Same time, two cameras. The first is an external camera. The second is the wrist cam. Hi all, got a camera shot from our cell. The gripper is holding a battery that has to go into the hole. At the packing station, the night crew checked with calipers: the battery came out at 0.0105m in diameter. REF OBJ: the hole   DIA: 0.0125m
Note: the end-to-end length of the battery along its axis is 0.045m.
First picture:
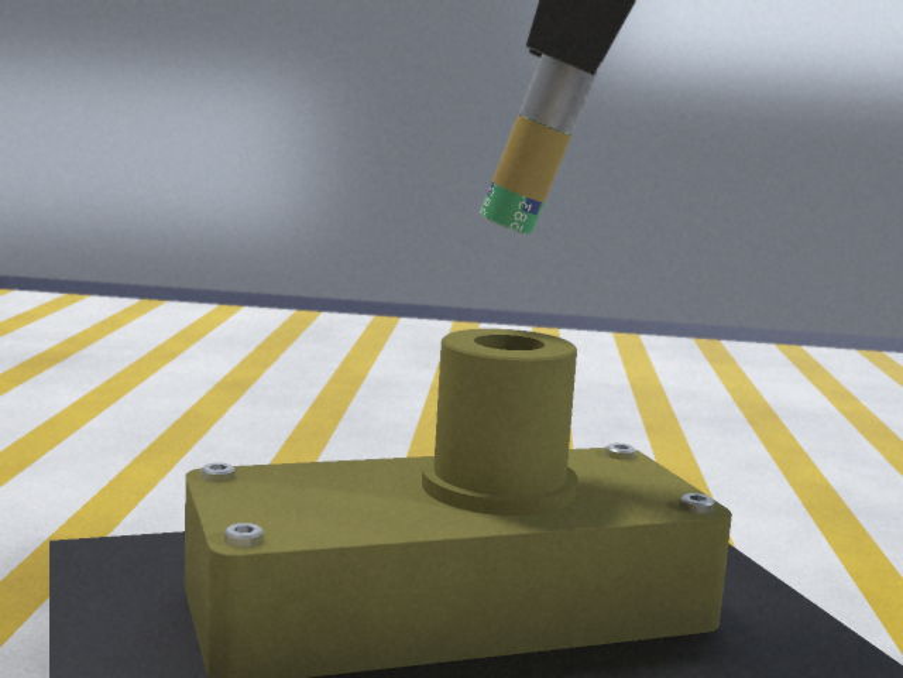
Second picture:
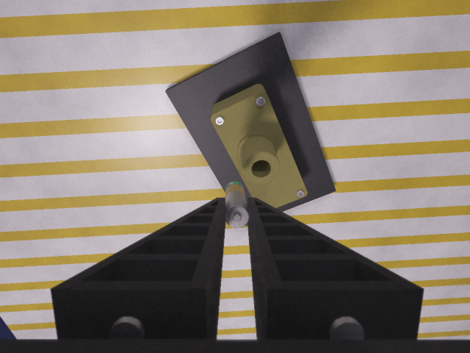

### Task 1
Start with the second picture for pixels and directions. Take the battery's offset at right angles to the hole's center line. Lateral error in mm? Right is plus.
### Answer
-17.6 mm
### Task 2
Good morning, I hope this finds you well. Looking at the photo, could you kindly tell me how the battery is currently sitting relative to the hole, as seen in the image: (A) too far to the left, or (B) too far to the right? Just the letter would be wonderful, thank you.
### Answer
A
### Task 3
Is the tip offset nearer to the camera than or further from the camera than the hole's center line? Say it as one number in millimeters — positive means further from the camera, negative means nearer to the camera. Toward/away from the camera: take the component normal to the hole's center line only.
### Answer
0.5
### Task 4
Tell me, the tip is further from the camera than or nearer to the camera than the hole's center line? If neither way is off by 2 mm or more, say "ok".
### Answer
ok
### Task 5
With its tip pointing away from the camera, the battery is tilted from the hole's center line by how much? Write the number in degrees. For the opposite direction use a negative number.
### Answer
18
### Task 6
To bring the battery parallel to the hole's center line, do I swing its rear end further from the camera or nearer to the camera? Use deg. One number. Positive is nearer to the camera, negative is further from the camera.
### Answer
-18
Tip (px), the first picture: [505, 224]
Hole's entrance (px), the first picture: [509, 342]
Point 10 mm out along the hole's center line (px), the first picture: [513, 286]
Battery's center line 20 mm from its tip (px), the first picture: [546, 122]
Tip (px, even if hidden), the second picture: [234, 189]
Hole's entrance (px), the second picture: [261, 168]
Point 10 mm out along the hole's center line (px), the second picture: [263, 177]
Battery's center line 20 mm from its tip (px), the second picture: [235, 200]
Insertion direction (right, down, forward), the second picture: [-0.04, -0.51, 0.86]
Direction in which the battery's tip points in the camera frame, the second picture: [-0.02, -0.22, 0.97]
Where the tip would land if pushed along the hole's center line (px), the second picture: [233, 173]
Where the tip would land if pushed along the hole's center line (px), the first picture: [498, 322]
